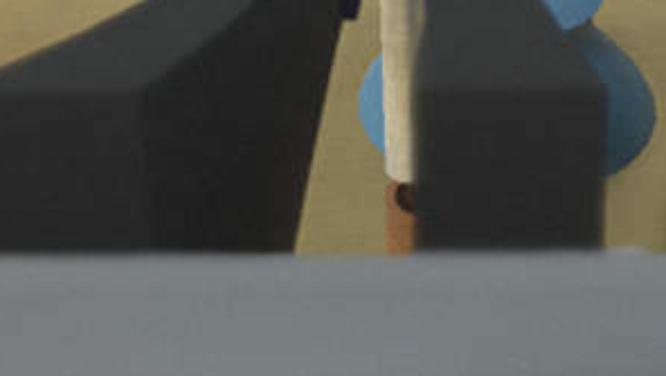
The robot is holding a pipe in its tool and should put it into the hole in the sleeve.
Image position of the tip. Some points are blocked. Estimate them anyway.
[411, 167]
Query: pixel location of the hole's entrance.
[424, 194]
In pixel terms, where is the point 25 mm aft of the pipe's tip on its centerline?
[407, 40]
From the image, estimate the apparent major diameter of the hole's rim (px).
60 px
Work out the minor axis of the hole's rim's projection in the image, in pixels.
42 px
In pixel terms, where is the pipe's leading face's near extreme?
[411, 182]
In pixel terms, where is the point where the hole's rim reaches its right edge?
[454, 193]
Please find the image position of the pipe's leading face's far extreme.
[411, 152]
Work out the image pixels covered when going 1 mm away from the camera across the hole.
3.8
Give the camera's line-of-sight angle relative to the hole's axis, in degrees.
50°
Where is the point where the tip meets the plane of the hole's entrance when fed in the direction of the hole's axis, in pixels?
[411, 196]
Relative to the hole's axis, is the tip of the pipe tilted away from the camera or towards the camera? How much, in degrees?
Towards, 5°
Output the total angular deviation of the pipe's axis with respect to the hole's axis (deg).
5°
